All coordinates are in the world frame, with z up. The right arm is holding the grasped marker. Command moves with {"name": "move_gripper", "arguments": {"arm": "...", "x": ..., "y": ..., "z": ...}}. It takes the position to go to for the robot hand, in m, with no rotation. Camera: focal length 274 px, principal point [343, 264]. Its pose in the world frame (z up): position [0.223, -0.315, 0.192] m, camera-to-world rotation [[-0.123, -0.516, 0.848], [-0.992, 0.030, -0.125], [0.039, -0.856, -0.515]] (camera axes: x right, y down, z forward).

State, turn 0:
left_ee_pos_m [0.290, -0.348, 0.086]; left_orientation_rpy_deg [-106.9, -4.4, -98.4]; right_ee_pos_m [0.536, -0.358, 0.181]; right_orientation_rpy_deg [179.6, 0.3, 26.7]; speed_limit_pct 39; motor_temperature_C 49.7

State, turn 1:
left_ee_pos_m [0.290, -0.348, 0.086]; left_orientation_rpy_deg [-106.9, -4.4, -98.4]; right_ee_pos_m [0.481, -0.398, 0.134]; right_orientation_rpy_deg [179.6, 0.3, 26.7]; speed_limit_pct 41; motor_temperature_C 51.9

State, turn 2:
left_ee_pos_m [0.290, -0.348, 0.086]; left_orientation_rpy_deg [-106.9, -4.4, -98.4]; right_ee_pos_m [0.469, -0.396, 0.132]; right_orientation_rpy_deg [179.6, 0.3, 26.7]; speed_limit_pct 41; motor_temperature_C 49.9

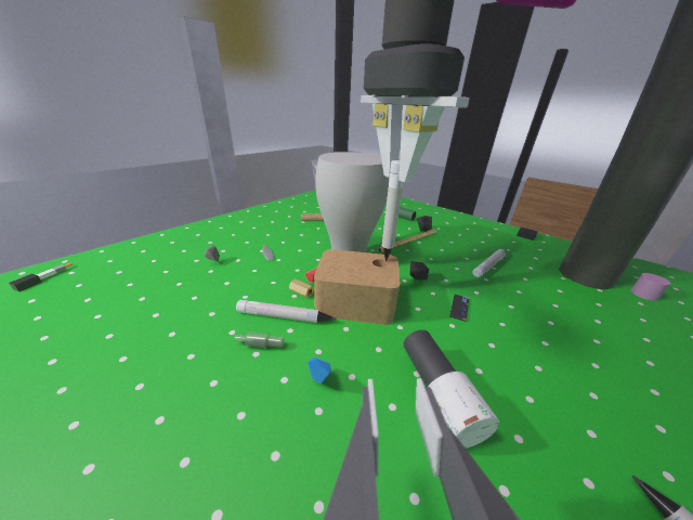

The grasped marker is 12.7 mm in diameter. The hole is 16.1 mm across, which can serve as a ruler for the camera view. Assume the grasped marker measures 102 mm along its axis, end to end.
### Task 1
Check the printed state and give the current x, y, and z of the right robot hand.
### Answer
[0.469, -0.396, 0.132]
